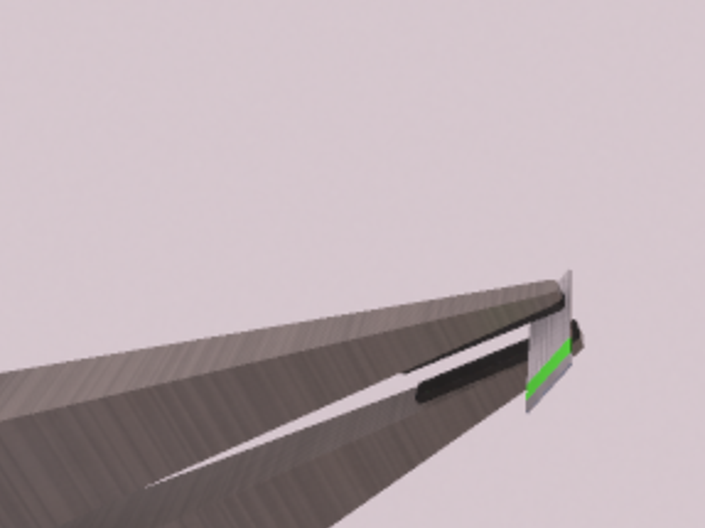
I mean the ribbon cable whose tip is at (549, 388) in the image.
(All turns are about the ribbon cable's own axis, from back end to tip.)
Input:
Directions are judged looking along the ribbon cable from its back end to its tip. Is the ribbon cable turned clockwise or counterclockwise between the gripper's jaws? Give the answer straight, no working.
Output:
clockwise
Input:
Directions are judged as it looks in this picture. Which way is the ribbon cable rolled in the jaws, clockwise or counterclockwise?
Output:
counterclockwise
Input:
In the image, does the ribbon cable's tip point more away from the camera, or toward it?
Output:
toward
